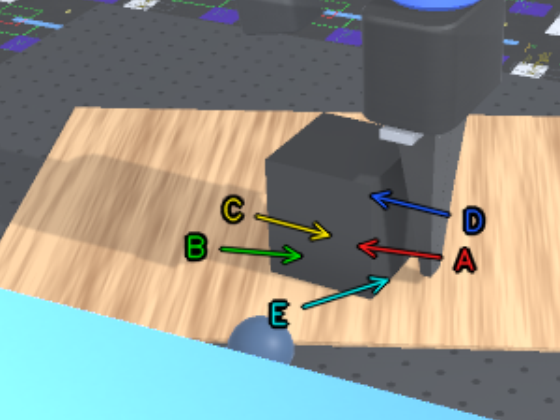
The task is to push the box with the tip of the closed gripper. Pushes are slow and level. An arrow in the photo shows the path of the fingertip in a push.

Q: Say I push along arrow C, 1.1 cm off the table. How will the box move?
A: It slides along with almost no turn.
